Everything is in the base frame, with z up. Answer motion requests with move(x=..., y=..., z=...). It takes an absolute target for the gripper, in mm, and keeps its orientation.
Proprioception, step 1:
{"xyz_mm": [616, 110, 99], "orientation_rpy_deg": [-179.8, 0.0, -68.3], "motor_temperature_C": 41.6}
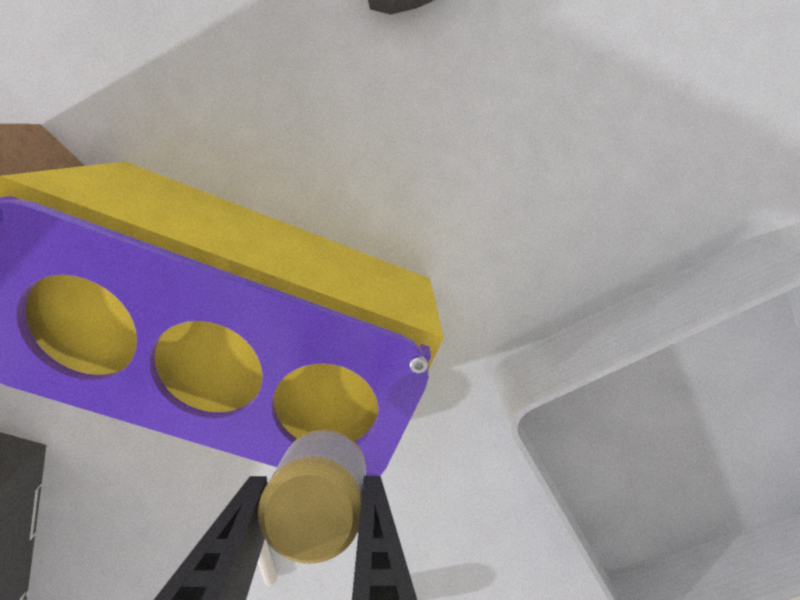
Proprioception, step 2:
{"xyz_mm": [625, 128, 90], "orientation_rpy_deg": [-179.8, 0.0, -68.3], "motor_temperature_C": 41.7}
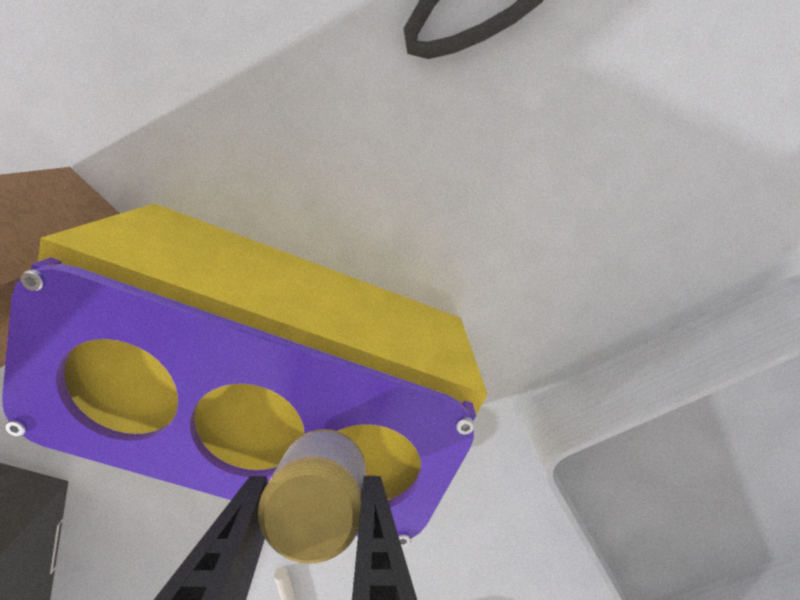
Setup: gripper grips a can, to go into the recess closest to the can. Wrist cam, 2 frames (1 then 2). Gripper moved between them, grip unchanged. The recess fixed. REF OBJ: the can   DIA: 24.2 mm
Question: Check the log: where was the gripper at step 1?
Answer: [616, 110, 99]
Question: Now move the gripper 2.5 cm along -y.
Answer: move(x=625, y=103, z=90)
